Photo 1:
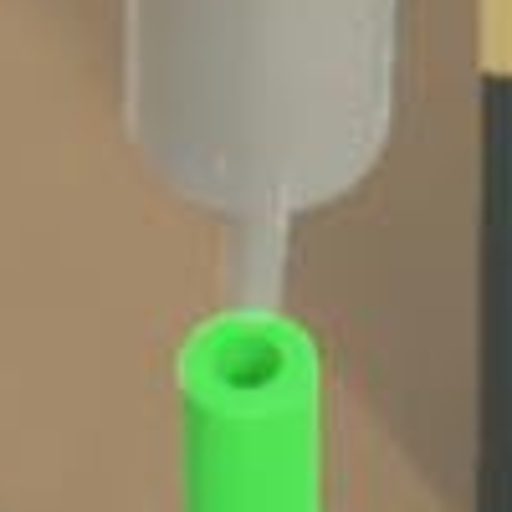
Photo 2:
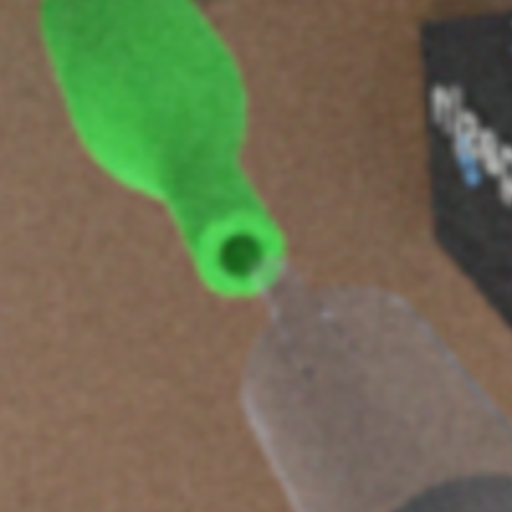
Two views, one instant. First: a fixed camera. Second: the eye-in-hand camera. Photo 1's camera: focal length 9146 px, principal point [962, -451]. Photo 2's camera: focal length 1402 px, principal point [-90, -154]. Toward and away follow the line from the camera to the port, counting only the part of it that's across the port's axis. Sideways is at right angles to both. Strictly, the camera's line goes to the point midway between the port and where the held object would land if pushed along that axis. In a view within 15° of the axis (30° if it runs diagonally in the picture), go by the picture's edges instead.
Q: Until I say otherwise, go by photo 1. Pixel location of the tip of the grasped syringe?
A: [251, 299]

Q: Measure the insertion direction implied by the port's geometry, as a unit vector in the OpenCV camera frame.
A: [-0.04, 0.68, 0.73]

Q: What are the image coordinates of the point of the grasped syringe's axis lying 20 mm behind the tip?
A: [257, 120]

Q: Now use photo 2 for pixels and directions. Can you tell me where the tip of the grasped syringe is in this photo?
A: [271, 273]

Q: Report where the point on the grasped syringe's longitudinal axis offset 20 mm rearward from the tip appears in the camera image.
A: [340, 376]

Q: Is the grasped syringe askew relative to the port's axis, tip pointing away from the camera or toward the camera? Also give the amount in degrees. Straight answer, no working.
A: 2° toward

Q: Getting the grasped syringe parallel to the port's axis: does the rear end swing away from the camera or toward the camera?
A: Toward

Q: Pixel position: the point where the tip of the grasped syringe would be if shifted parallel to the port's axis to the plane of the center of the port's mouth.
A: [260, 253]

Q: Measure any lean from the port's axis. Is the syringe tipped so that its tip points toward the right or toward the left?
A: Its tip points toward the left.

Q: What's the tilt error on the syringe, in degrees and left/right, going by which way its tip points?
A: 2° left

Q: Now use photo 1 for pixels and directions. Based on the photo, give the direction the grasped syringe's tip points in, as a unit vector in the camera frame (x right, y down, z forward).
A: [-0.07, 0.71, 0.70]

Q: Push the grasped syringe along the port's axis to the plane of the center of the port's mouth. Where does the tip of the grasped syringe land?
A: [252, 338]

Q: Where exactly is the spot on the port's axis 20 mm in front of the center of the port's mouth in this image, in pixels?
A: [243, 193]

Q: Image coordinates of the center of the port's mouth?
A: [246, 361]

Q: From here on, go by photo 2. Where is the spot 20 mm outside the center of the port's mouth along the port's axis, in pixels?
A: [292, 350]

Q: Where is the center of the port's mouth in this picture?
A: [241, 255]
